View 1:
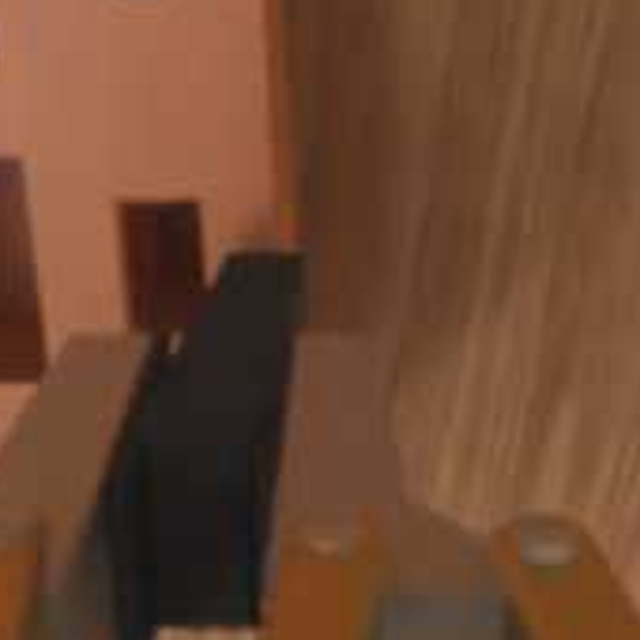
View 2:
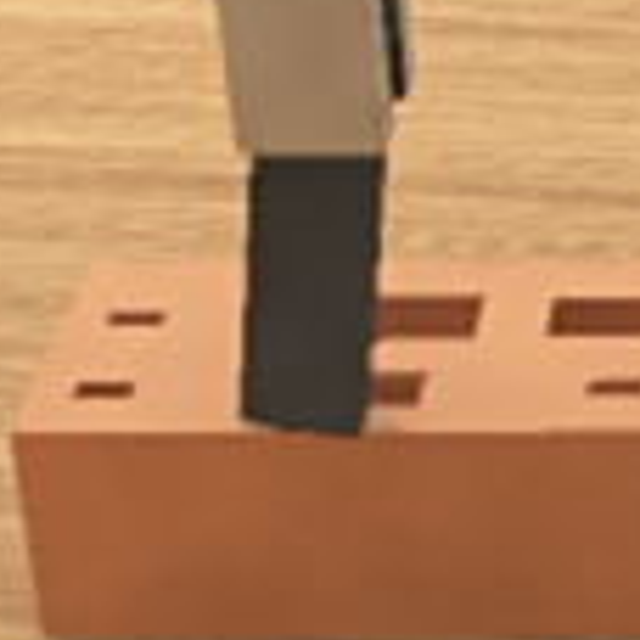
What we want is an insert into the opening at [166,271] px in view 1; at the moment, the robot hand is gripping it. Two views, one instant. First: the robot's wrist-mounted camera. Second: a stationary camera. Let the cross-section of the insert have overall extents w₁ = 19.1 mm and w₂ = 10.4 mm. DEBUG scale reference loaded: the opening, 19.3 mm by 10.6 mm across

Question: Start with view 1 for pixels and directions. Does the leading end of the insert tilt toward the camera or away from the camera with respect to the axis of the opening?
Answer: away
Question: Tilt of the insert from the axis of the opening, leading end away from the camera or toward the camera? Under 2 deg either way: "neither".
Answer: away
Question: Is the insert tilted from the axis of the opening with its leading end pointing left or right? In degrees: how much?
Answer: right, 3 deg
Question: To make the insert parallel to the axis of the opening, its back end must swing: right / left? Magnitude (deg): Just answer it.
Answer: right, 3 deg
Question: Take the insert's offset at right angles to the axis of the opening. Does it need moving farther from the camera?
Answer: No.
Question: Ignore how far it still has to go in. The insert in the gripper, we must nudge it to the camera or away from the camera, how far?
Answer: To the camera, 2.2 mm.
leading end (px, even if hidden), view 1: [268, 319]
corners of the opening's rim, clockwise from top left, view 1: [120, 203], [200, 202], [210, 336], [133, 337]
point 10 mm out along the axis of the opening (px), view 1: [155, 298]
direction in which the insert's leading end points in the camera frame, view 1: [0.03, -0.30, 0.95]
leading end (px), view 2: [304, 419]
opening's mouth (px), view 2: [360, 388]
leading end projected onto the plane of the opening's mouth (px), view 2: [305, 428]
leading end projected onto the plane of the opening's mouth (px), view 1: [269, 315]
